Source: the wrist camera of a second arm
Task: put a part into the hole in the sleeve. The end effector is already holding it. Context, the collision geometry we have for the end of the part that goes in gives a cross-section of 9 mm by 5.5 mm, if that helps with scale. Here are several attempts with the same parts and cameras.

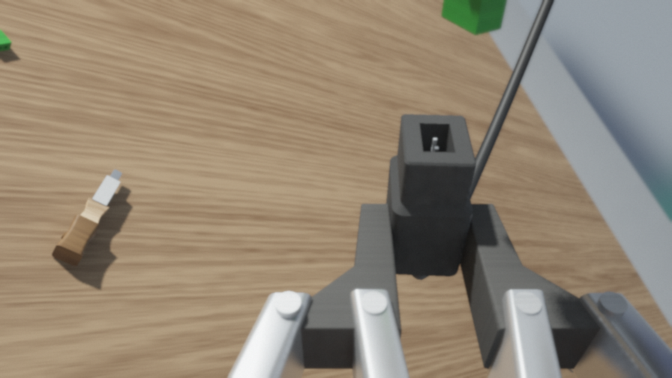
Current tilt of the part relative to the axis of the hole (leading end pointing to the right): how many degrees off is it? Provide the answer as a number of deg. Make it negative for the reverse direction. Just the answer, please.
0
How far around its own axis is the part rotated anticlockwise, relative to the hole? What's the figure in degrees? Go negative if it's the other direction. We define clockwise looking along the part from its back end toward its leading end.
31
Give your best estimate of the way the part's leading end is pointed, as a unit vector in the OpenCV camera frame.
[0.00, 0.77, 0.64]

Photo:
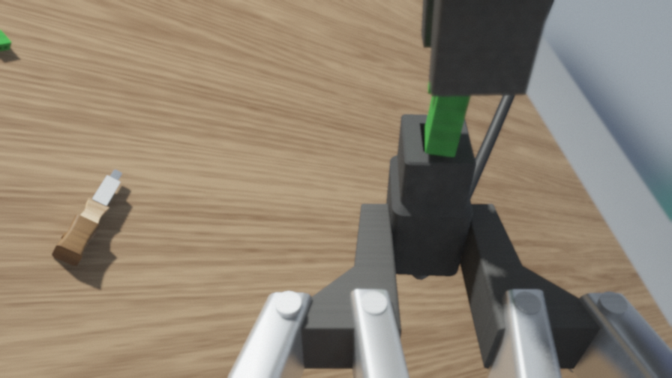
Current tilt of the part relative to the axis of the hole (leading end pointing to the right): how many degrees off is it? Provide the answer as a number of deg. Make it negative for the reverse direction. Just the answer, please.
-3
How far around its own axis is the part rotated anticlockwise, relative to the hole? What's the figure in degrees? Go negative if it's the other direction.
-5
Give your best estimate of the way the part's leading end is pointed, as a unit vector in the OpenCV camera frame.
[-0.06, 0.74, 0.67]

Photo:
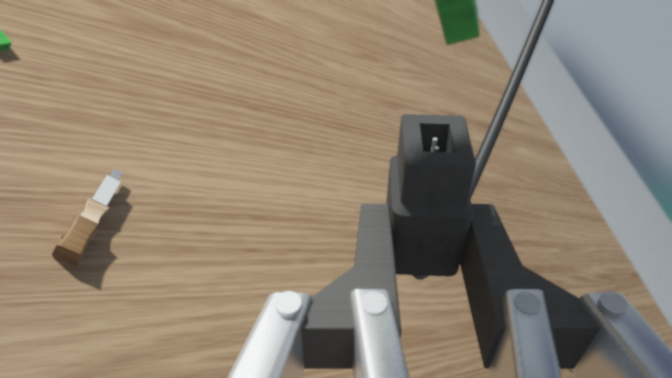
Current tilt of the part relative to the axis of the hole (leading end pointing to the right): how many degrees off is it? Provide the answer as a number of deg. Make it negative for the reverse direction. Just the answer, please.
21
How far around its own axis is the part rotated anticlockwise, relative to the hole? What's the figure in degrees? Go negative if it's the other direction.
-7
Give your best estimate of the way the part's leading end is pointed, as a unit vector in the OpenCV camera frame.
[0.36, 0.69, 0.62]

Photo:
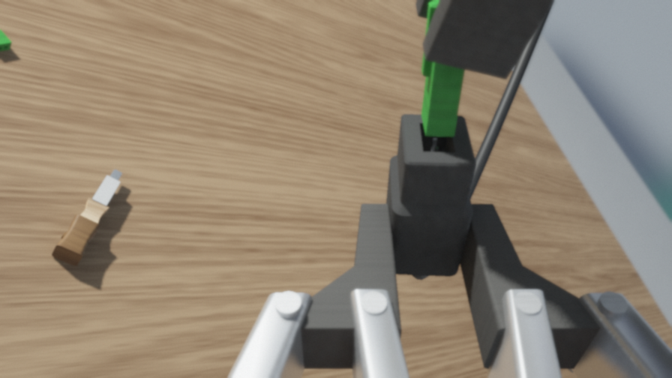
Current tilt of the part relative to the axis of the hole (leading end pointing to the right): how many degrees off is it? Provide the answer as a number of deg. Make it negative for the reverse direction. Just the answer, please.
1
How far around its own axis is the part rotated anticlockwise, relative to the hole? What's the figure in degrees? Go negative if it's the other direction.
1
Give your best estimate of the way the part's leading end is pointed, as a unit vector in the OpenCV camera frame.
[-0.01, 0.82, 0.57]
